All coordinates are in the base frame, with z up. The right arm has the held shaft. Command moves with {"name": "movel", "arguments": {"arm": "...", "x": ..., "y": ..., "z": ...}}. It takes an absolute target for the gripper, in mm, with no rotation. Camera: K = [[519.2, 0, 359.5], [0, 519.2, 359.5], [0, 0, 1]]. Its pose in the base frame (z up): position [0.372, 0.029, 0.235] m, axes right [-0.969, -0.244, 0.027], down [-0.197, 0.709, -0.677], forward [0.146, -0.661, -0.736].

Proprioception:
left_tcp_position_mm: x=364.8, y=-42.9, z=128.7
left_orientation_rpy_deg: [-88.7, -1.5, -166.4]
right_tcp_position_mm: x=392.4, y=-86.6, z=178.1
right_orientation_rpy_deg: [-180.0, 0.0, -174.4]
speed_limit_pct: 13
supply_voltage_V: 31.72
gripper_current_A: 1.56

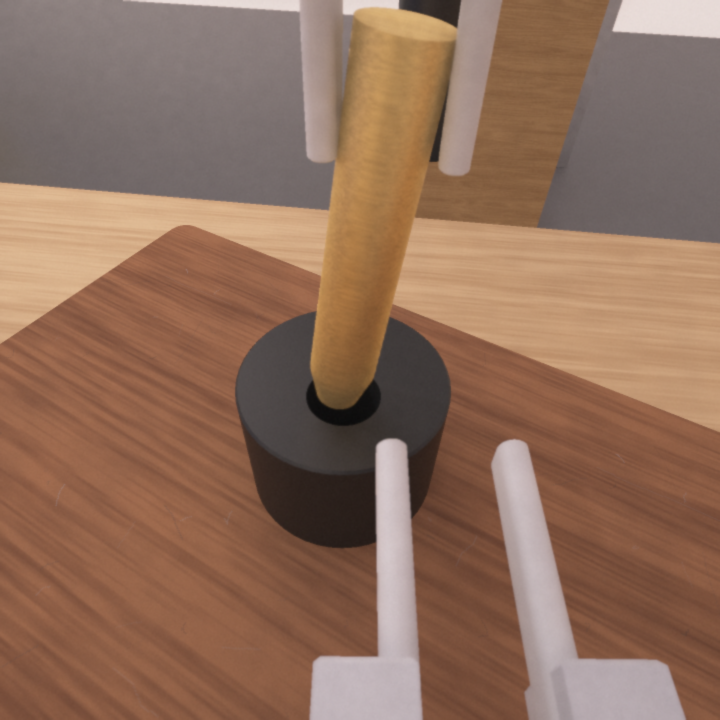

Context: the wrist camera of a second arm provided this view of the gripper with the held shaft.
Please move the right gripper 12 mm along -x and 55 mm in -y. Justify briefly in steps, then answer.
Now at x=392.4, y=-86.6, z=178.1
Move by x=-12.0, y=-55.0, z=0.0
x: 392.4 - 12.0 = 380.4
y: -86.6 - 55.0 = -141.6
z: 178.1 + 0.0 = 178.1
=> {"name": "movel", "arguments": {"arm": "right", "x": 380.4, "y": -141.6, "z": 178.1}}
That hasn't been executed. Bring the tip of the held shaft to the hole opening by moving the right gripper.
{"name": "movel", "arguments": {"arm": "right", "x": 390.8, "y": -88.0, "z": 175.5}}
